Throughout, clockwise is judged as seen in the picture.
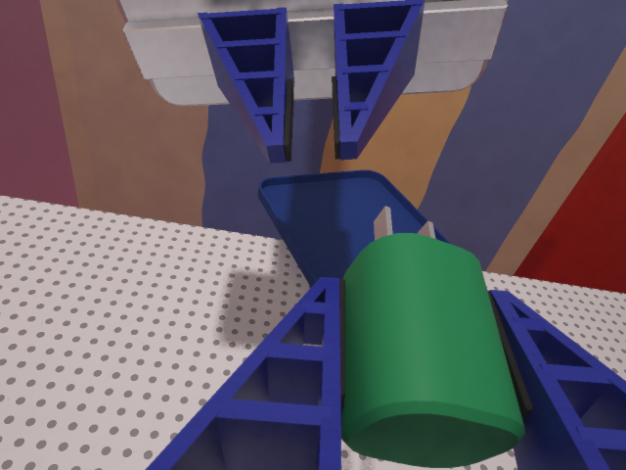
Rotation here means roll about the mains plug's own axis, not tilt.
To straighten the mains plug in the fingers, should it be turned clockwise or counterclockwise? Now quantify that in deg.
Counterclockwise, 19°
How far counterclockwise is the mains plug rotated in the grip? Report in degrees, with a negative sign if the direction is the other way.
-19
